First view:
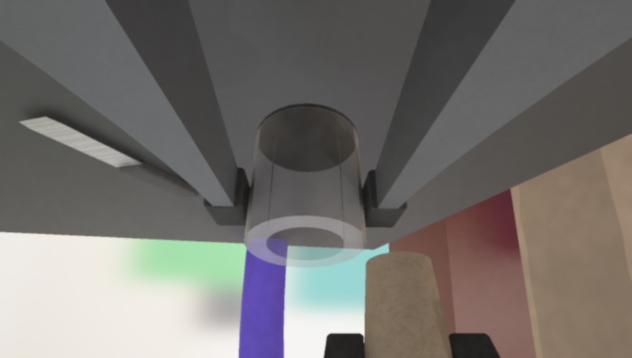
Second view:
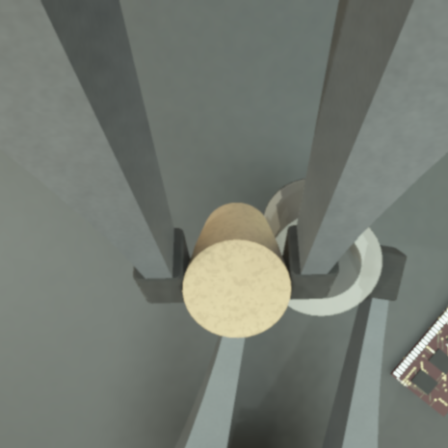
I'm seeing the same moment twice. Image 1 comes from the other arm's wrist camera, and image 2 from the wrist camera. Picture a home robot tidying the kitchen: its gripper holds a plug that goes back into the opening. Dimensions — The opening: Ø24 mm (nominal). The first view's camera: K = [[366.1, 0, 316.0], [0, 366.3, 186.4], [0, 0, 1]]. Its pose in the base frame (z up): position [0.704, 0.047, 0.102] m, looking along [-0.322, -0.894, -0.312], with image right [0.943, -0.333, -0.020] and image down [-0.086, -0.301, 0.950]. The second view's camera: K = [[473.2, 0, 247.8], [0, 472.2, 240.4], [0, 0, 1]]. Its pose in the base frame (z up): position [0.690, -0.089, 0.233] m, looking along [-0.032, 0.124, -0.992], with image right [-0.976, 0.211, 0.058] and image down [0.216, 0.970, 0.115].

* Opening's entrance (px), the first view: (305, 245)
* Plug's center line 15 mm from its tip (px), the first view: (402, 311)
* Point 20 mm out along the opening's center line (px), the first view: (304, 312)
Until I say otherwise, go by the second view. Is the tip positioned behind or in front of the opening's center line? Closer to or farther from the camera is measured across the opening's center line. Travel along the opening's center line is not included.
In front
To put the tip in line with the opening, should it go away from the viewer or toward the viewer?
Away
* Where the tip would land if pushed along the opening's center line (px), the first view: (396, 255)
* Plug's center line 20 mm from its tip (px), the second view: (236, 259)
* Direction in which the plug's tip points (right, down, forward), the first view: [0.02, -0.85, 0.52]
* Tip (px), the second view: (236, 234)
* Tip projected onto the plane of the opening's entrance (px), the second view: (236, 231)
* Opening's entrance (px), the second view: (324, 265)
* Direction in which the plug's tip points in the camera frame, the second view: [-0.02, -0.34, 0.94]
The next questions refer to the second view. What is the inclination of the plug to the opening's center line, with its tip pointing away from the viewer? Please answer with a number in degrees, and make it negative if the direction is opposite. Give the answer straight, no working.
2
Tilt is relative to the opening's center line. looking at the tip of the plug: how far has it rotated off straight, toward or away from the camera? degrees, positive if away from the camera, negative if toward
+2°
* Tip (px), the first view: (397, 263)
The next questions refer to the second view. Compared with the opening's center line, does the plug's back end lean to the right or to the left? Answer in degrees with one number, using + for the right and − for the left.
2
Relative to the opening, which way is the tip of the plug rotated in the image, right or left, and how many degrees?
Left, 2 degrees
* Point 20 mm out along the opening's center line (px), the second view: (335, 295)
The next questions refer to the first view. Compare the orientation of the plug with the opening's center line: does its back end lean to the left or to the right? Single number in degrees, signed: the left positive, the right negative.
1
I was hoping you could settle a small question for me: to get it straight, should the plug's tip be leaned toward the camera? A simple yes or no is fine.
No
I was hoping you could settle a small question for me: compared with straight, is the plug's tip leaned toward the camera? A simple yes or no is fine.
Yes
